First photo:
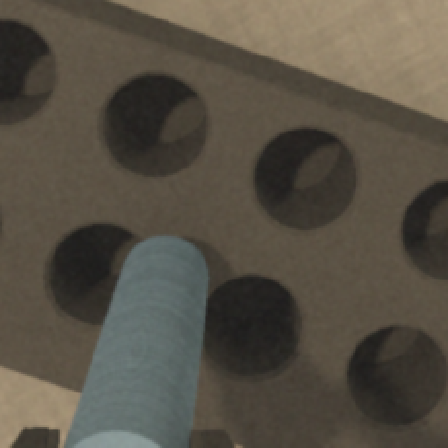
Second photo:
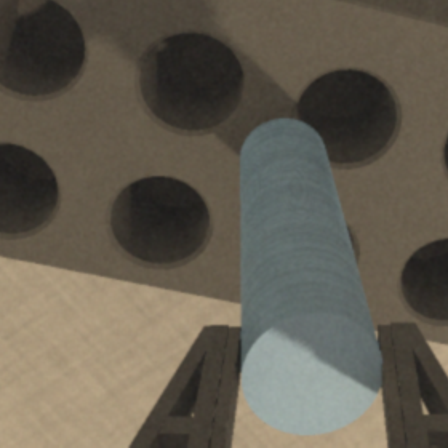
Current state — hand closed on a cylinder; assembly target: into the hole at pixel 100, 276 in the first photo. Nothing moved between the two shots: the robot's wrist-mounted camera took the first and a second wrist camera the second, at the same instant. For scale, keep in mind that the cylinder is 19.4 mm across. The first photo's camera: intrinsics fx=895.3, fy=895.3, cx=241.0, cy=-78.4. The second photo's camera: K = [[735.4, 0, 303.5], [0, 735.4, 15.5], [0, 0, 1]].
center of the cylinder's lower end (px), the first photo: [165, 277]
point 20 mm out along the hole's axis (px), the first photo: [89, 319]
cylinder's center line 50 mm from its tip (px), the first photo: [134, 418]
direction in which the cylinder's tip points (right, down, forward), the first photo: [0.02, -0.07, 1.00]
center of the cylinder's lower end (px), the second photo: [283, 158]
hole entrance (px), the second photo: [346, 119]
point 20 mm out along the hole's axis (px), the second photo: [355, 157]
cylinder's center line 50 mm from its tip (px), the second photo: [301, 294]
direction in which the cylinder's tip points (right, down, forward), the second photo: [-0.09, -0.25, 0.97]
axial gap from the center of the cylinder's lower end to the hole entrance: 9.3 mm
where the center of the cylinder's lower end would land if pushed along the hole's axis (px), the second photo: [283, 140]
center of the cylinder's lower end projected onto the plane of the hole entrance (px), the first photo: [167, 259]

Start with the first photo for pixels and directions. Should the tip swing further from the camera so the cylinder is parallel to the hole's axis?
yes

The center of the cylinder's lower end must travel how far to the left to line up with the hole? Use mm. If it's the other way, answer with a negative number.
+14.5

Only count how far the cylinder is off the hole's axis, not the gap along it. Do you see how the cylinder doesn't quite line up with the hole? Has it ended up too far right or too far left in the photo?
It's ended up too far right.

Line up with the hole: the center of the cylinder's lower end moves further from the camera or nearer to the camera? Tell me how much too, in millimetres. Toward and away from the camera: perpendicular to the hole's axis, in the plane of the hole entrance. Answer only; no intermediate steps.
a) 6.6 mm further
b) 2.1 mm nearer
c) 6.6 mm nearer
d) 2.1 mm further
a

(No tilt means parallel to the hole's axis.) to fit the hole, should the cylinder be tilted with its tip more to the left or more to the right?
left

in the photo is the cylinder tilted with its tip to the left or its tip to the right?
right

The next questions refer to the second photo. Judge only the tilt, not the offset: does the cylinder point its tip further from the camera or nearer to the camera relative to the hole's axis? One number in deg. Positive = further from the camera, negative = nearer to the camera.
+1

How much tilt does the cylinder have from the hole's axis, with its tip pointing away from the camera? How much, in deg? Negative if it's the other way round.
+1
